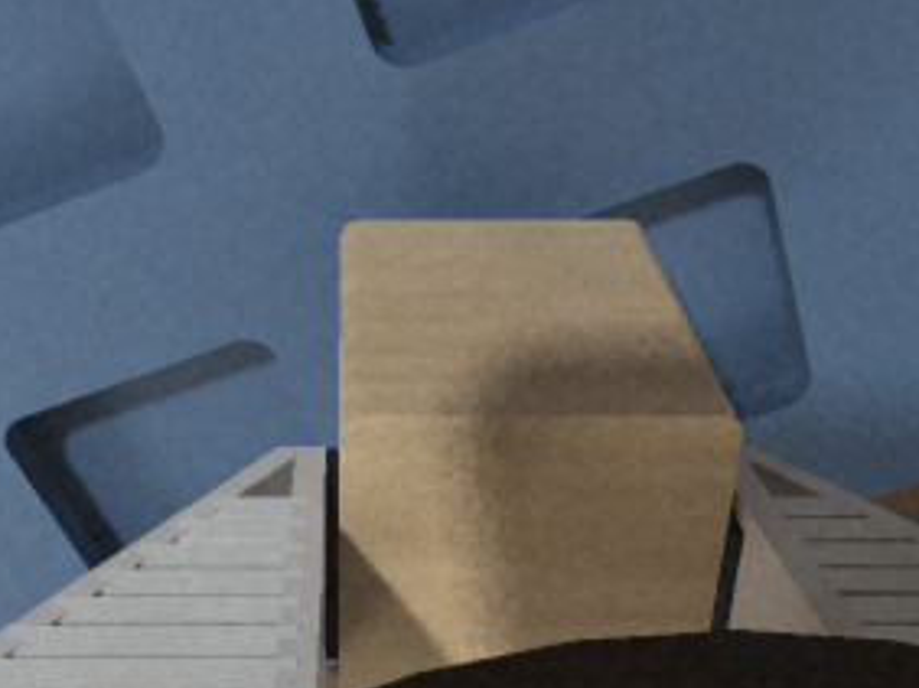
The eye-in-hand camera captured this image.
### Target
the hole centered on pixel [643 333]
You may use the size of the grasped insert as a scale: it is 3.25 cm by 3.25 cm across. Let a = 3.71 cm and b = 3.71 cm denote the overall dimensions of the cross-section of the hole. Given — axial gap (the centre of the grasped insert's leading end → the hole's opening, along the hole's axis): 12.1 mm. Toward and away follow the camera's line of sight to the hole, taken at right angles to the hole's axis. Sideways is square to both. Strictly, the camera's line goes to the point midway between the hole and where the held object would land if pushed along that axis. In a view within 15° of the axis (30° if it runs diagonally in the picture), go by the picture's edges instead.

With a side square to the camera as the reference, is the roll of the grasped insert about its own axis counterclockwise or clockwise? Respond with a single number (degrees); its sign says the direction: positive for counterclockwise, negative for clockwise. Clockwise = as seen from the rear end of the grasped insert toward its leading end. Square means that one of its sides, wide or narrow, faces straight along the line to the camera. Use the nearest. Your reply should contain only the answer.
-13

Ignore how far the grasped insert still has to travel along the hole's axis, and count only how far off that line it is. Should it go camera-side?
No.

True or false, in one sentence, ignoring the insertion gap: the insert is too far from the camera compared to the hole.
False, it is not too far from the camera.

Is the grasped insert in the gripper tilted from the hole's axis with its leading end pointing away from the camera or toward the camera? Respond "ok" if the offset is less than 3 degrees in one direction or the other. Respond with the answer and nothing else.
Away

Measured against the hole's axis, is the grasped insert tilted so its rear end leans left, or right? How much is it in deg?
Left, 1 degree

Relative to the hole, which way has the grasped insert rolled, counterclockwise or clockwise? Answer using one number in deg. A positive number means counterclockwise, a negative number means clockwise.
-21

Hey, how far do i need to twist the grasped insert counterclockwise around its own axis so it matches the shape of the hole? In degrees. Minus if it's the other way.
21
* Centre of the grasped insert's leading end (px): (485, 355)
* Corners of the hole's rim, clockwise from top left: (455, 262), (764, 152), (816, 397), (541, 486)
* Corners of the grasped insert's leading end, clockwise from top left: (340, 220), (645, 220), (615, 476), (341, 476)
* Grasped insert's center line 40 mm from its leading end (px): (526, 570)
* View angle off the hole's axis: 36 degrees
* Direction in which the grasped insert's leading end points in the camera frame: [0.00, -0.49, 0.87]
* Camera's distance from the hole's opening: 16.8 cm
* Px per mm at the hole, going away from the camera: 6.6
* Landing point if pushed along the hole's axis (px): (471, 299)
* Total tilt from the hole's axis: 7 degrees
